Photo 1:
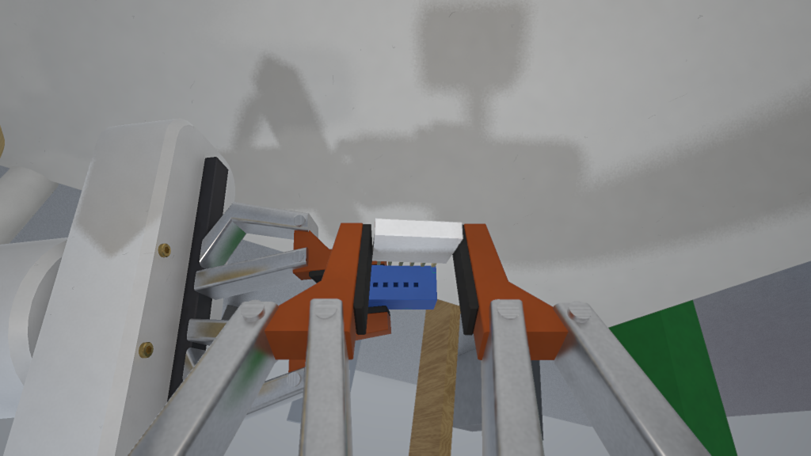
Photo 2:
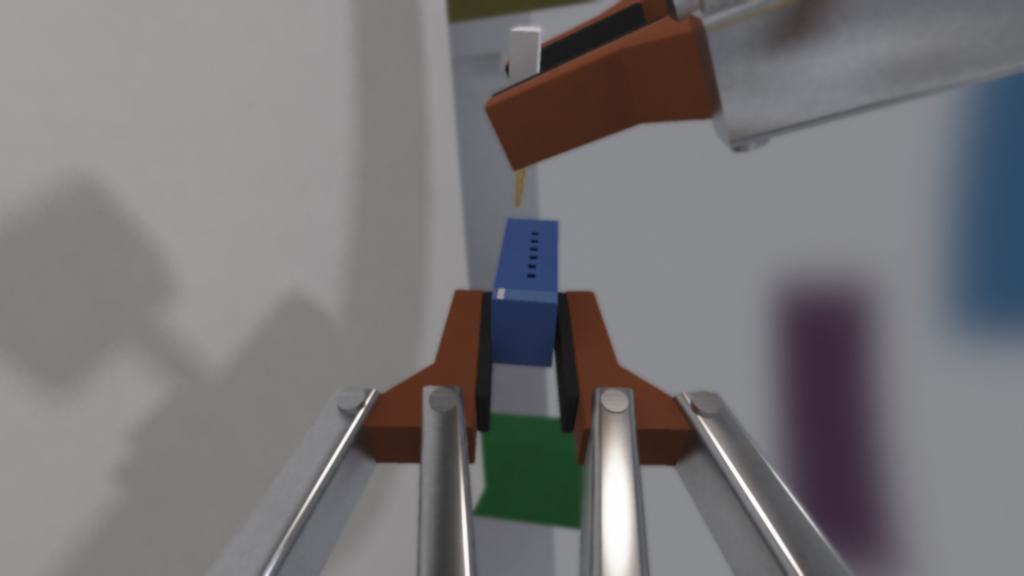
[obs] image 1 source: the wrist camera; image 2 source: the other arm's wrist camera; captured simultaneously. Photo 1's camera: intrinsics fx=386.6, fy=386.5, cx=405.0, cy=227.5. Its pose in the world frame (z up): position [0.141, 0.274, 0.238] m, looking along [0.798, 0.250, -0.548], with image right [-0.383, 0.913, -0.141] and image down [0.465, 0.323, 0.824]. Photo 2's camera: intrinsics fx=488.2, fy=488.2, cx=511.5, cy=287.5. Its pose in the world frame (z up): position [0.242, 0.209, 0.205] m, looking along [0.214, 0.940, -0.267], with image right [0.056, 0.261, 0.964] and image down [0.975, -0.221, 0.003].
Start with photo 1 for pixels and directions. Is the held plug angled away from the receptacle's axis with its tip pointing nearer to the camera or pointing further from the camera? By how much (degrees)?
further, 1°

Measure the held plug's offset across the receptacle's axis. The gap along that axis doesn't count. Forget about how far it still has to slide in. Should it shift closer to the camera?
Yes

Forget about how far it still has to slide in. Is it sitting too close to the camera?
No

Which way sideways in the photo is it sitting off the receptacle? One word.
right

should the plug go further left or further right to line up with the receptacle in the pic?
further left

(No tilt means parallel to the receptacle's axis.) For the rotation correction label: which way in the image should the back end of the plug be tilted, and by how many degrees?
Left, 6°

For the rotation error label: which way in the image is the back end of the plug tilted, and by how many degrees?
Right, 6°
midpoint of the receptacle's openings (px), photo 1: (390, 284)
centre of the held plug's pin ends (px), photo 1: (405, 264)
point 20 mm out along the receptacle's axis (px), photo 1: (389, 266)
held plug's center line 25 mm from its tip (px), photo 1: (416, 235)
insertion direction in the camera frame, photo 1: [-0.01, 0.40, 0.92]
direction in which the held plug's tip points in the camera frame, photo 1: [-0.11, 0.39, 0.91]
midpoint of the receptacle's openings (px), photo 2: (533, 252)
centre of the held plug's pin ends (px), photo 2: (520, 191)
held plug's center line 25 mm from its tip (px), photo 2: (526, 58)
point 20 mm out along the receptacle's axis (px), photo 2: (538, 160)
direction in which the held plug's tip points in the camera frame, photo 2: [-0.04, 0.87, 0.48]
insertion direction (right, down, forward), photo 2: [-0.02, 0.82, 0.57]
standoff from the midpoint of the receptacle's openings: 11.4 mm
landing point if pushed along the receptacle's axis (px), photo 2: (518, 240)
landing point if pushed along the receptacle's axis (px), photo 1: (405, 275)

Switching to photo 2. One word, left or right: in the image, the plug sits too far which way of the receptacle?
left

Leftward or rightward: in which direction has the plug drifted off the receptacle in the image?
Leftward
